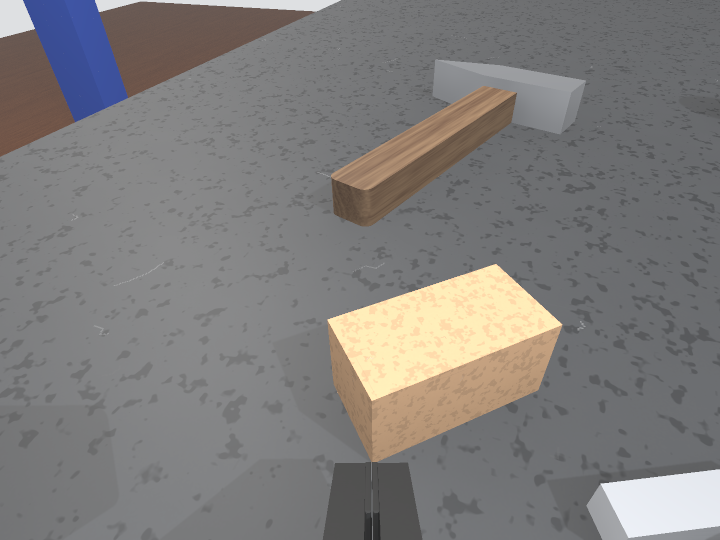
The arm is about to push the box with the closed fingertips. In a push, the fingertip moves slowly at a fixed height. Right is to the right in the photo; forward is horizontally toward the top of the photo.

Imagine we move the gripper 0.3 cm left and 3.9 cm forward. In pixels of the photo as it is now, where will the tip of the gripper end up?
(359, 367)

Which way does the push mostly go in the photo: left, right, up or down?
up

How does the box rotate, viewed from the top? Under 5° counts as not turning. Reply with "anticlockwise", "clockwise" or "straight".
clockwise

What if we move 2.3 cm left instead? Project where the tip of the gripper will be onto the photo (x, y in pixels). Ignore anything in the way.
(272, 508)
